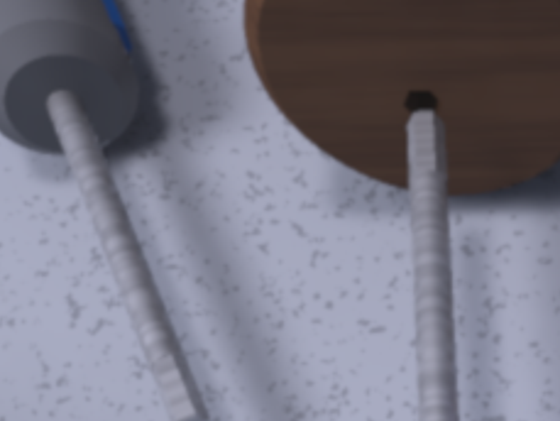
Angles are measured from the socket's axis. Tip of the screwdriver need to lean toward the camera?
Yes
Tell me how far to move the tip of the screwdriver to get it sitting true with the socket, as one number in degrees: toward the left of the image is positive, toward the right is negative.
-5.1°
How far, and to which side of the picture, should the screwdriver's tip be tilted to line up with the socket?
5.1° to the right
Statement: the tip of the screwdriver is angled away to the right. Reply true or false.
false
